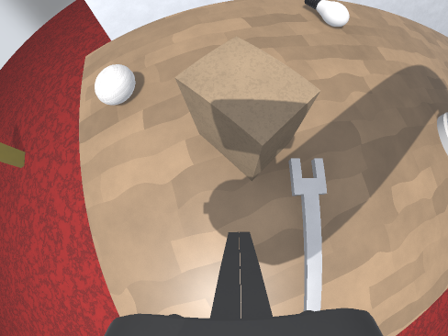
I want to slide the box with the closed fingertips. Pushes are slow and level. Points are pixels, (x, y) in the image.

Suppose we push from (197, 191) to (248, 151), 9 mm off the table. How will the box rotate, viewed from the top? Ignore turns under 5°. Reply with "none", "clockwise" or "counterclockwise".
counterclockwise
